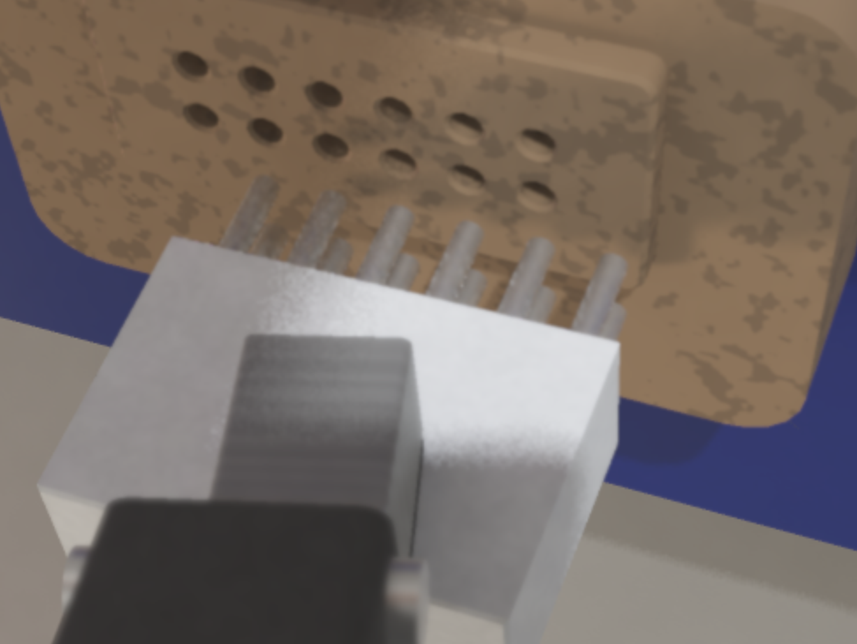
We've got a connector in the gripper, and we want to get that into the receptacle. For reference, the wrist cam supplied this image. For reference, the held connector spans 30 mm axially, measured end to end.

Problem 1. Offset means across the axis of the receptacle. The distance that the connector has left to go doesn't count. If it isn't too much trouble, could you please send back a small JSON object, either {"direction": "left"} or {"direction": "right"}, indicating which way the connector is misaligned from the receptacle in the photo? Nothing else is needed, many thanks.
{"direction": "right"}
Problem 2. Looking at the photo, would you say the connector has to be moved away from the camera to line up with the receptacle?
No
